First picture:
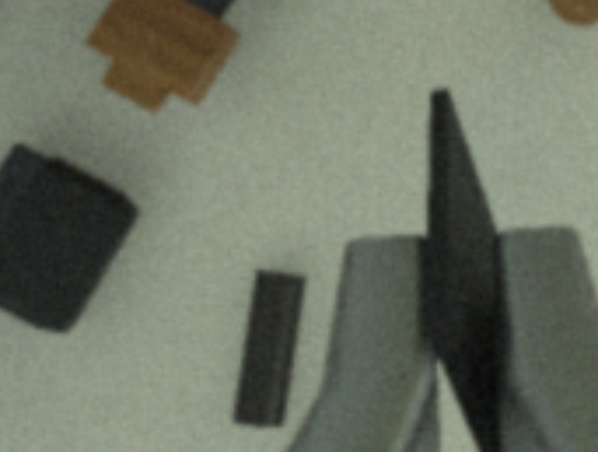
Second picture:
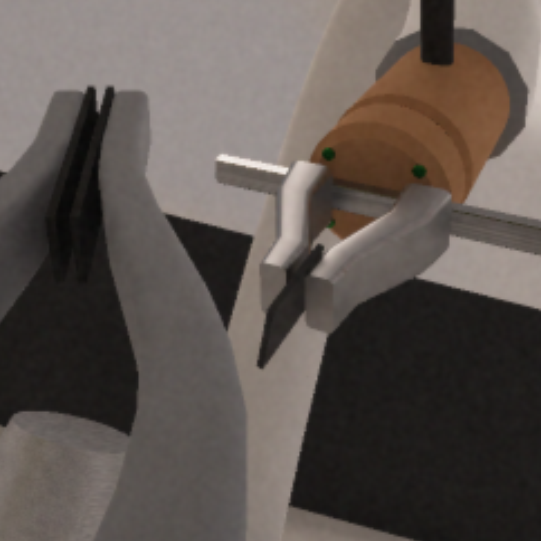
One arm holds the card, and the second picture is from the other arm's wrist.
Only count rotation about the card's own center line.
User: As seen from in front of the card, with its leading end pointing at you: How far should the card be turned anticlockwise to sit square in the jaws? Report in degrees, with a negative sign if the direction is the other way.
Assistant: +13
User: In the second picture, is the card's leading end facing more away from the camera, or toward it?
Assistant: Toward
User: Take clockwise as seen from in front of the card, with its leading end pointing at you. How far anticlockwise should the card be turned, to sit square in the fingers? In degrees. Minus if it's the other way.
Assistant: +13
